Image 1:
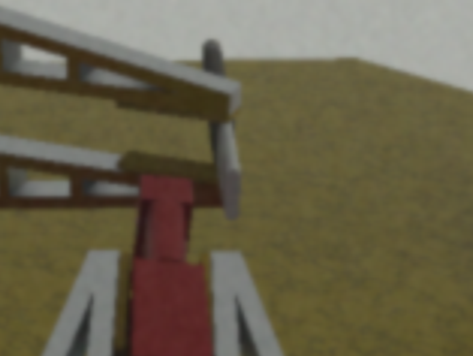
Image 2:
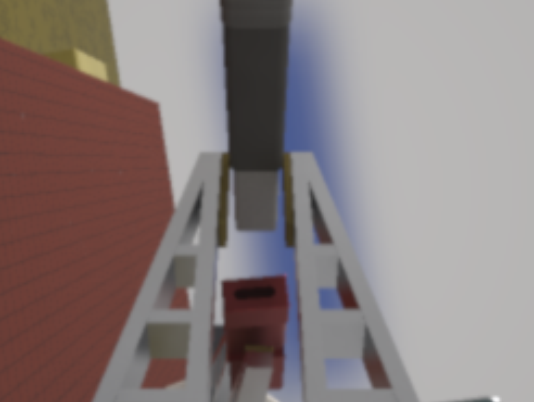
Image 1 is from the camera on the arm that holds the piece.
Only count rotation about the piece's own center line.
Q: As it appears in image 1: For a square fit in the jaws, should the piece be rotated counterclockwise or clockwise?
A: counterclockwise
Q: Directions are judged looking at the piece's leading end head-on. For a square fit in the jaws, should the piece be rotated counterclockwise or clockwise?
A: clockwise
